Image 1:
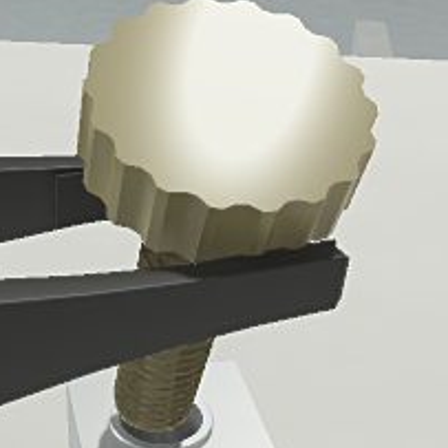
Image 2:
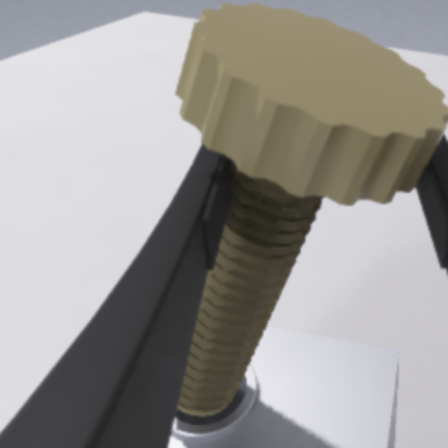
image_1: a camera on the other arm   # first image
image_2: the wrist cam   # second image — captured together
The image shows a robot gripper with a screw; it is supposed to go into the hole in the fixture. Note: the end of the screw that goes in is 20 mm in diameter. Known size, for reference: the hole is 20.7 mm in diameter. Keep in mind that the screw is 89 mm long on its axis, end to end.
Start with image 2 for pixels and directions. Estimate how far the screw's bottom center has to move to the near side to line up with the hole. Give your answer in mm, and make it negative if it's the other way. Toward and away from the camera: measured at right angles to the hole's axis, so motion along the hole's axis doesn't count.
-1.7
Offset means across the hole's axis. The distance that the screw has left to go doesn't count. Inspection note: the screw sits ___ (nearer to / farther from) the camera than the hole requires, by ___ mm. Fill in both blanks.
Nearer to, 1.7 mm
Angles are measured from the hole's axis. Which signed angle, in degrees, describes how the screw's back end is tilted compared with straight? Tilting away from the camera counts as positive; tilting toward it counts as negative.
-8.4°
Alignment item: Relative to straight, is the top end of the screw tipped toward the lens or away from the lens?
The top end is tipped 8.4° toward the lens.
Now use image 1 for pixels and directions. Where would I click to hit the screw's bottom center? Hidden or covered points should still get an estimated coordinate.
[152, 399]
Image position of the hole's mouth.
[161, 417]
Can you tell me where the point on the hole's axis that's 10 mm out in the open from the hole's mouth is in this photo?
[162, 384]
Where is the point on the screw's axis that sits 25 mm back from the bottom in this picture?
[168, 338]
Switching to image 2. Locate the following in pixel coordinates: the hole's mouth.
[206, 387]
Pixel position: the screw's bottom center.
[198, 379]
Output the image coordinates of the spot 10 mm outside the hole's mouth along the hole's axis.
[202, 358]
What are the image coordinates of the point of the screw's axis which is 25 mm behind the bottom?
[226, 309]
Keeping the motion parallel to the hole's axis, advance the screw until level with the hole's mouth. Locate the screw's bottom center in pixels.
[200, 395]
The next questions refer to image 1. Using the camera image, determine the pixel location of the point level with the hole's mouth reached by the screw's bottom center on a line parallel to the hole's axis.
[151, 417]
